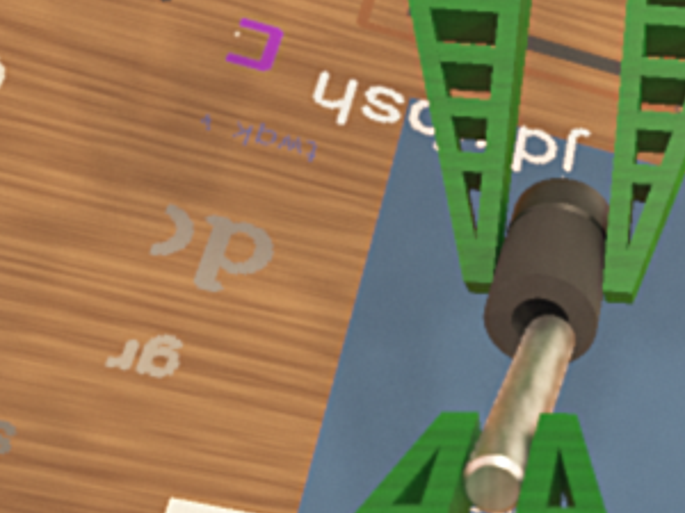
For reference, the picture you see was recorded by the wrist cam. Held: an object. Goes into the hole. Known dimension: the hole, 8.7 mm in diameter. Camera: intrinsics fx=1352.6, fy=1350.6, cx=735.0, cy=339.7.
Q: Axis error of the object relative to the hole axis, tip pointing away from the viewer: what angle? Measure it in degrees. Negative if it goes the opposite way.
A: 15
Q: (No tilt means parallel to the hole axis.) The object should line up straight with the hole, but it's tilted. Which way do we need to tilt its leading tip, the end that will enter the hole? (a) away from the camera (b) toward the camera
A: b
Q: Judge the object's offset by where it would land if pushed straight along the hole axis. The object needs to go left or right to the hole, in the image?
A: Left
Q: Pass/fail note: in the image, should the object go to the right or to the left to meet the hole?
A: To the left
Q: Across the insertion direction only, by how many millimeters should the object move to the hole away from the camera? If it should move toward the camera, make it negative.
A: +0.9 mm
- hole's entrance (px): [540, 321]
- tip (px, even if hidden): [550, 337]
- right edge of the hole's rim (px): [568, 328]
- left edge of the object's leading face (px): [530, 332]
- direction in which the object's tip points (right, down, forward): [0.00, -0.35, 0.94]
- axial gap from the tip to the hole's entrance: 4.6 mm
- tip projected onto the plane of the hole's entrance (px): [554, 319]
